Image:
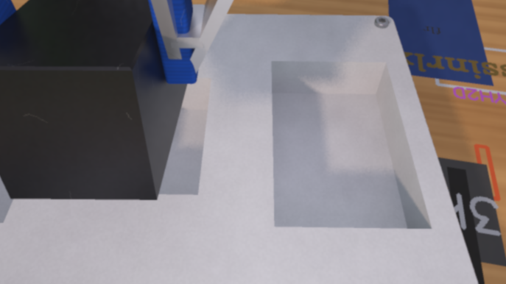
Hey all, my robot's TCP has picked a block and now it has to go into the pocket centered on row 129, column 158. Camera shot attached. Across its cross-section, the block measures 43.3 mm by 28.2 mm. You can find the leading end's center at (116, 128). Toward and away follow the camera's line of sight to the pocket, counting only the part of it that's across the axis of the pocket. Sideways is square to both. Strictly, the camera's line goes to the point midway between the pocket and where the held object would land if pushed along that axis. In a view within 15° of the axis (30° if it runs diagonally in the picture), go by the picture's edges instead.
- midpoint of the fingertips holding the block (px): (102, 70)
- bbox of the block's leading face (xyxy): [14, 78, 187, 199]
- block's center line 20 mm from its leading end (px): (98, 54)
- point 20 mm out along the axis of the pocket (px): (146, 86)
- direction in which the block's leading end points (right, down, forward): [0.00, 0.83, 0.56]
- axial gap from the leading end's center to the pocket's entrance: 2.8 cm
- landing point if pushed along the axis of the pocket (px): (139, 187)

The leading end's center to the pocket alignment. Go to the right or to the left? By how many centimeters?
1.0 cm right

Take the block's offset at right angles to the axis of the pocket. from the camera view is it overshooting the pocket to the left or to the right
to the left

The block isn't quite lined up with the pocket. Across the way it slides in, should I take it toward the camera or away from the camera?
away

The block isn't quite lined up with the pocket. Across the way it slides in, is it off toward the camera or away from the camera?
toward

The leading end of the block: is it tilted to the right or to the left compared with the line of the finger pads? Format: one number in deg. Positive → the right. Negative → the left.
1

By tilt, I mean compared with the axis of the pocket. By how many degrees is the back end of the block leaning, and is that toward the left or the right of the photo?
5°, toward the right.

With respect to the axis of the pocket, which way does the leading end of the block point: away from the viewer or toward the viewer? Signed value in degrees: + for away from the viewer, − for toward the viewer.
-13

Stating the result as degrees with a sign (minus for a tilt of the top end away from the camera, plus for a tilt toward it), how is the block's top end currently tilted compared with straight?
-13°

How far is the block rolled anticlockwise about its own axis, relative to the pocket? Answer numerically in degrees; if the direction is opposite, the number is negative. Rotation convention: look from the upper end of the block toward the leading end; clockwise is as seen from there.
0
